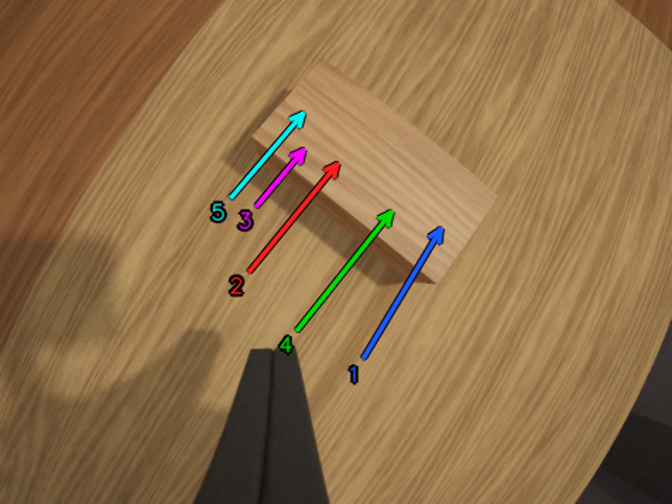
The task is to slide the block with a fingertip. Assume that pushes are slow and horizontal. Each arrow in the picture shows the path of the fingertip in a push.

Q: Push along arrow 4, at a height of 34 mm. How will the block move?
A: It slides, and turns counterclockwise by about 15° (seen from above).
